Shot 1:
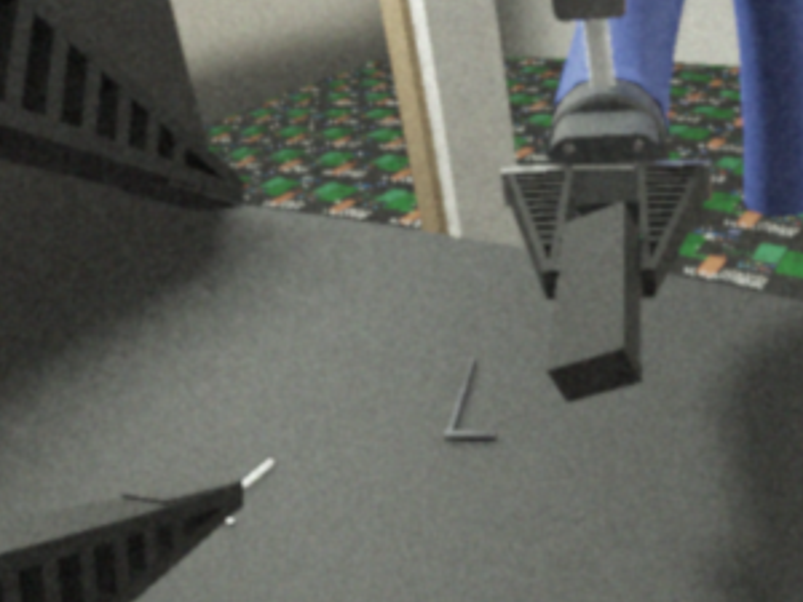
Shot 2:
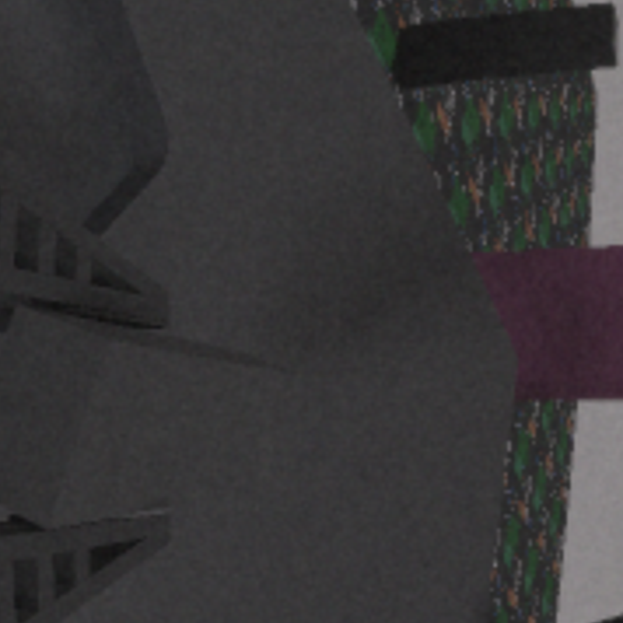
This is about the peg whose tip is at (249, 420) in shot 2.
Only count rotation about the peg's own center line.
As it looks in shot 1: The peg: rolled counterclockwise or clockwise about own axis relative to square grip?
Counterclockwise
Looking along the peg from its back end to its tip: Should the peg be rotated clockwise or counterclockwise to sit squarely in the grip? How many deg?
21° counterclockwise
